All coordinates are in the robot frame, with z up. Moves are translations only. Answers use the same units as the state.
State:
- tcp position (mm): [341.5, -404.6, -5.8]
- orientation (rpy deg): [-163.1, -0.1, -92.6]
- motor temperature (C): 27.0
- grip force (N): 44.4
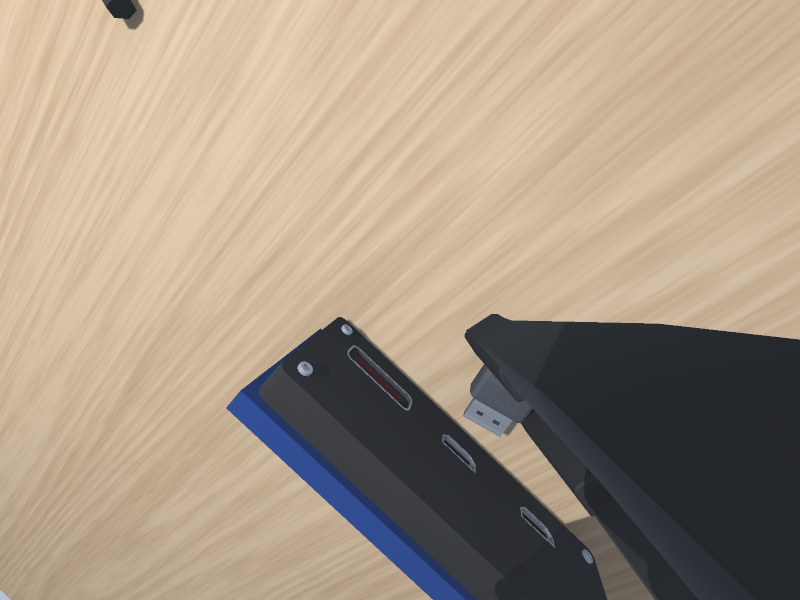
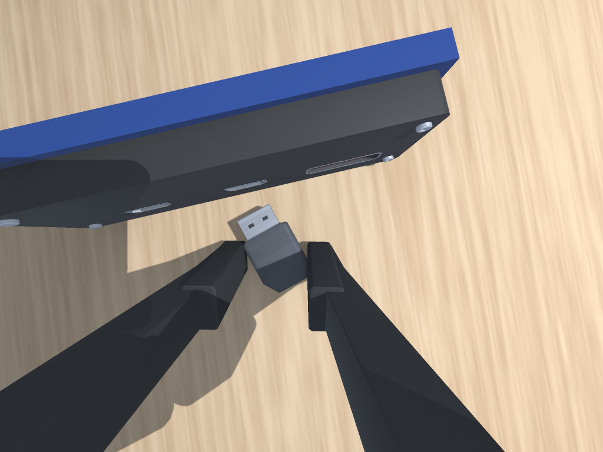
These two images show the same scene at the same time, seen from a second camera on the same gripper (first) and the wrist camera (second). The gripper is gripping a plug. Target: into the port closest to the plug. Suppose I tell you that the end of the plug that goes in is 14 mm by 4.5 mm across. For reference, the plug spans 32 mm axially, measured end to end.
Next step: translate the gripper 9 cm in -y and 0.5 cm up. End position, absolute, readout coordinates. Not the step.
[341.5, -494.6, -0.8]
